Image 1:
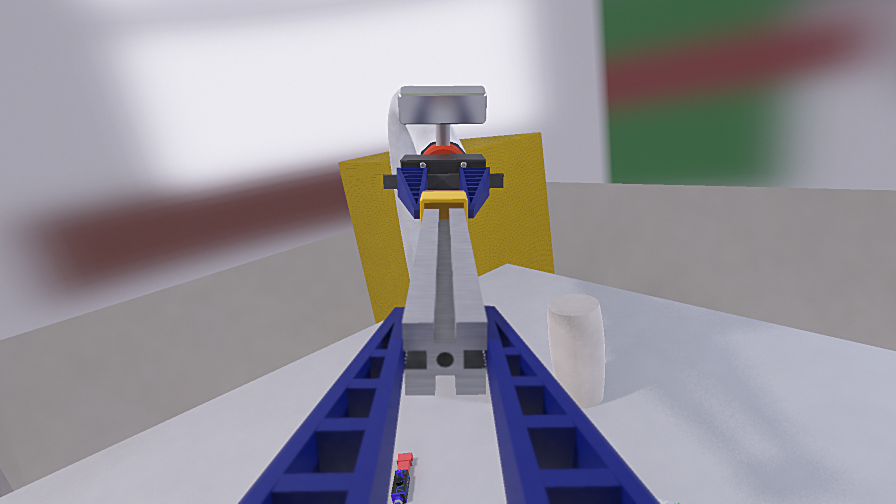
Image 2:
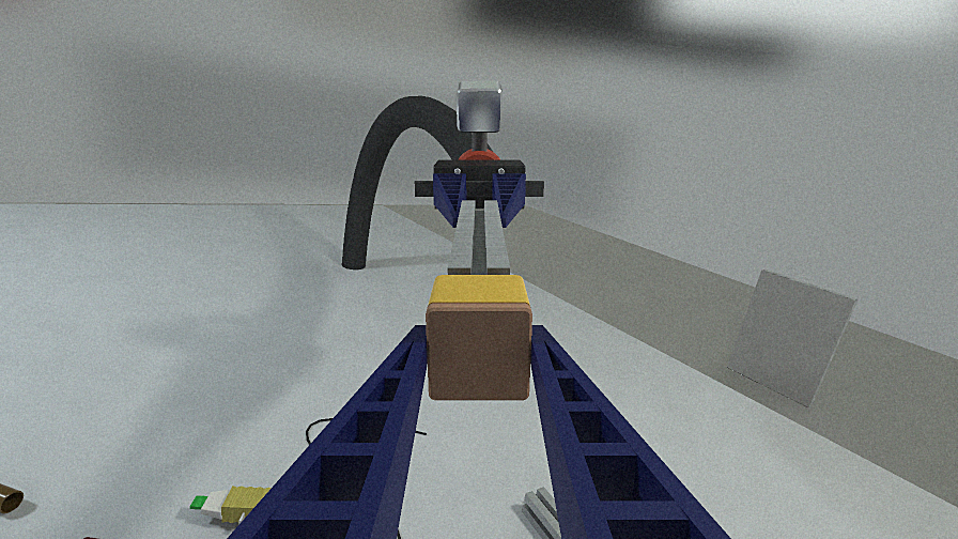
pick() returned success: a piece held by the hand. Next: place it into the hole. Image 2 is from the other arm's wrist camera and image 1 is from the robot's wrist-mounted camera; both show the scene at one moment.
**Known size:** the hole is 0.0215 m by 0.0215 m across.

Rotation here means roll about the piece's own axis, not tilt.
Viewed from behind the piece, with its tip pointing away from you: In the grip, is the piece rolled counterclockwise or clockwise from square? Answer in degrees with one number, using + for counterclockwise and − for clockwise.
0
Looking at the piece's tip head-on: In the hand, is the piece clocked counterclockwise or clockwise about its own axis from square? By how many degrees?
0 degrees
